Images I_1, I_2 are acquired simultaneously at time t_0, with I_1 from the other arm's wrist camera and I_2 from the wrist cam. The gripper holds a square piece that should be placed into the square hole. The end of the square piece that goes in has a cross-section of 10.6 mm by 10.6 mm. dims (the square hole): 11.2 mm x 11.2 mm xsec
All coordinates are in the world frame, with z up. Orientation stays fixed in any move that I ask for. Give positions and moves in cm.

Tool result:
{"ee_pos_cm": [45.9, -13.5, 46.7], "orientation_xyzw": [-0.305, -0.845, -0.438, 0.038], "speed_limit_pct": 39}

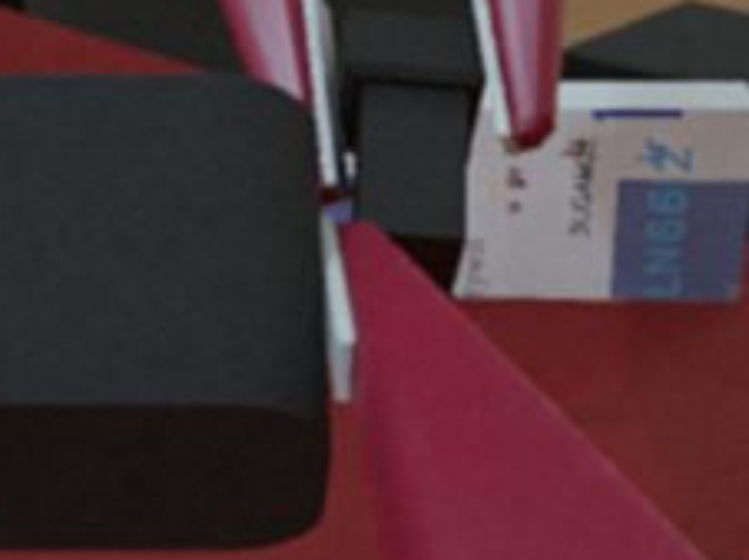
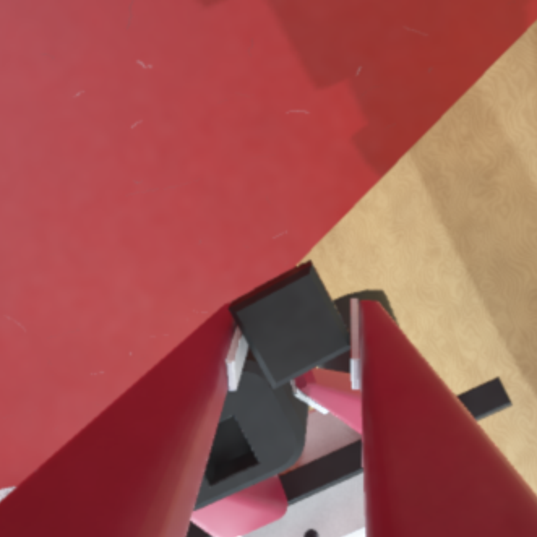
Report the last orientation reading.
[-0.305, -0.845, -0.438, 0.038]
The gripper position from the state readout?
[45.9, -13.5, 46.7]
